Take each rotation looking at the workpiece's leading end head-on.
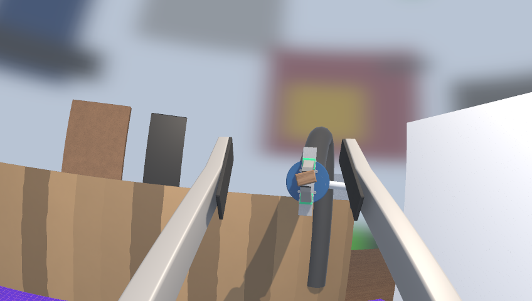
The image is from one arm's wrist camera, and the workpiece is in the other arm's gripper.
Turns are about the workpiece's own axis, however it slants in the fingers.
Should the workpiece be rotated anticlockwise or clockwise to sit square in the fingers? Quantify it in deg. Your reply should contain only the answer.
18° clockwise
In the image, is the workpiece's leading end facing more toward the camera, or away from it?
toward
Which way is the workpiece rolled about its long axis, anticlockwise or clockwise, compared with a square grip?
anticlockwise
